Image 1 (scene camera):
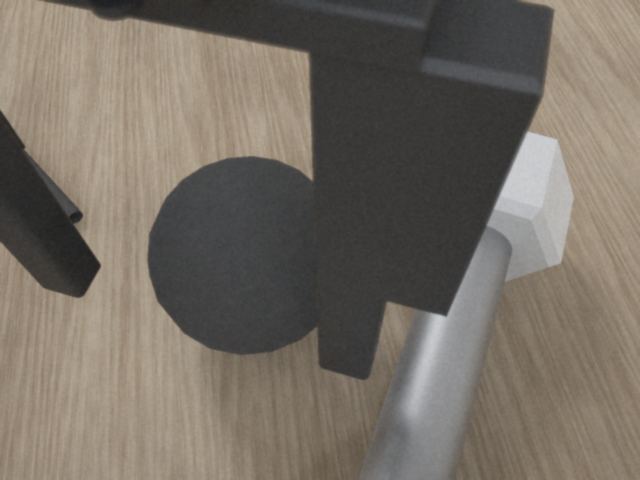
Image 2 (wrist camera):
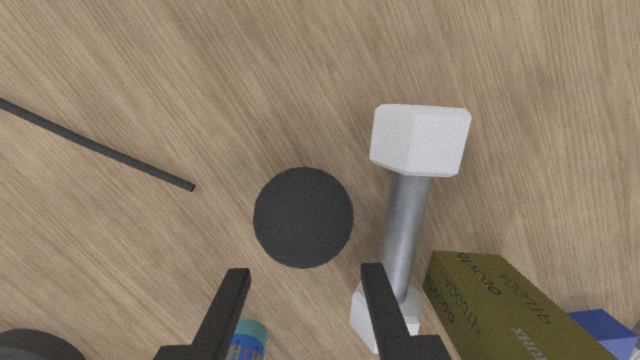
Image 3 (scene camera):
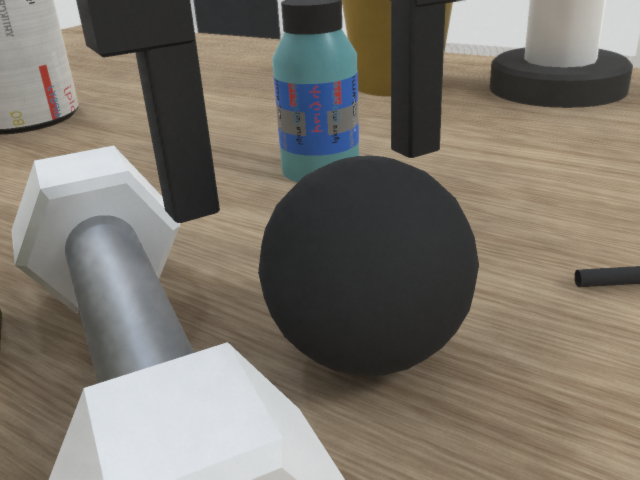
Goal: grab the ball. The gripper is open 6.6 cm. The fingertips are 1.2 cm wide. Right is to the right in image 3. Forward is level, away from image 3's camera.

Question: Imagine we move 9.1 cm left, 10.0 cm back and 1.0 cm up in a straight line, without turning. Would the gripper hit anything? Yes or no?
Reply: Yes
